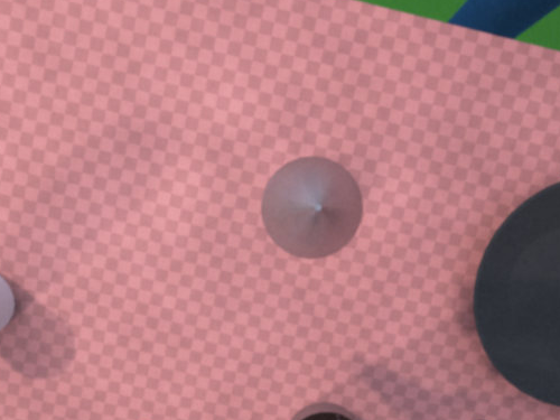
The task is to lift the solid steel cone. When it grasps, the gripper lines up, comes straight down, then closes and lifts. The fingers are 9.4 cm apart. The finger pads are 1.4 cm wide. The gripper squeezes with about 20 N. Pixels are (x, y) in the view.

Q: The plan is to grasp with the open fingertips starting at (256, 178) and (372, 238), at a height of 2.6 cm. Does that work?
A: No.
